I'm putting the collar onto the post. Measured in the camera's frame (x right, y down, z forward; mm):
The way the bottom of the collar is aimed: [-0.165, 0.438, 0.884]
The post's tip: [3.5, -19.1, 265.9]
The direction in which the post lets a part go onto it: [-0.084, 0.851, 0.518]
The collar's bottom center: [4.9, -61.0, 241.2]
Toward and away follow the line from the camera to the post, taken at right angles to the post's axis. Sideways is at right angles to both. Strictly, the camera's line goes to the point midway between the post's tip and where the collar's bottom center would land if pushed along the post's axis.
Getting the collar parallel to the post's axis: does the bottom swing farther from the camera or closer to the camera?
closer
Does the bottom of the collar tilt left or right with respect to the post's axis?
left
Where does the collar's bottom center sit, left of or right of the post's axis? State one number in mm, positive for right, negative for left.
-2.7
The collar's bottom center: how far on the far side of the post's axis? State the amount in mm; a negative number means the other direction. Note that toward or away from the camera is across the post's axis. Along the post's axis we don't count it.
0.5
